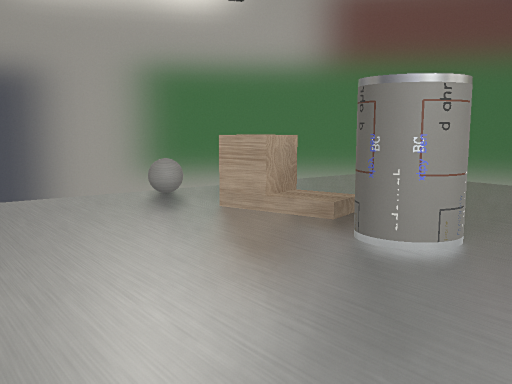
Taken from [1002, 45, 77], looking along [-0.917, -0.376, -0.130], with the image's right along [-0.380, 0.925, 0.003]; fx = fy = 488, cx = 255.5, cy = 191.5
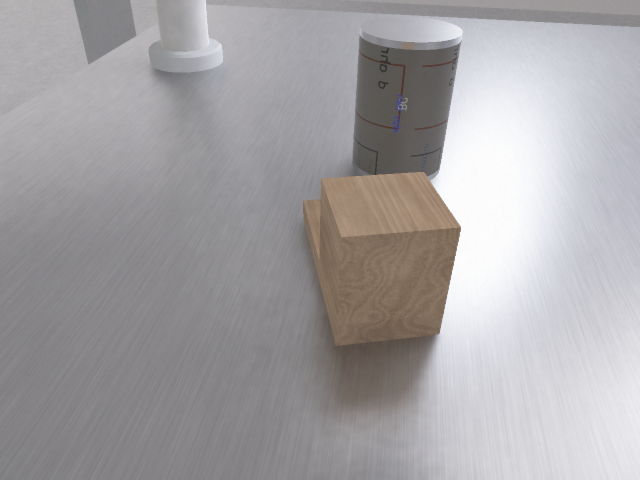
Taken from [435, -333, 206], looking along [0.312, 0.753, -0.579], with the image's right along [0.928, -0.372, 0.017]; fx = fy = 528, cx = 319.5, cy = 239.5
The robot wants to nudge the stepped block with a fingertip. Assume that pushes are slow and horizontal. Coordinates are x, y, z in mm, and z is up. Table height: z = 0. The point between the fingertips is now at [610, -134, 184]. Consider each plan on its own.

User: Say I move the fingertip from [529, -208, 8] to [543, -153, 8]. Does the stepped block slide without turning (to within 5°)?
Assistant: Yes.

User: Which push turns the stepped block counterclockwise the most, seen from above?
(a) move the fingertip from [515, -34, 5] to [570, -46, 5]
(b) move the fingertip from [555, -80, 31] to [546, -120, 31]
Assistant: (b)

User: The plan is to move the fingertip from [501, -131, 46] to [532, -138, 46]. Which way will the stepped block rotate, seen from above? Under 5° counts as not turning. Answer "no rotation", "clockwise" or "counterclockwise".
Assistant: counterclockwise

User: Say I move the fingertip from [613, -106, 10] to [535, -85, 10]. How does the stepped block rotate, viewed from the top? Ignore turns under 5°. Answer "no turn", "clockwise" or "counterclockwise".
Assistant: counterclockwise

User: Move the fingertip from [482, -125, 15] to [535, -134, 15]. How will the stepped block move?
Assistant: It slides, and turns counterclockwise by about 15° (seen from above).
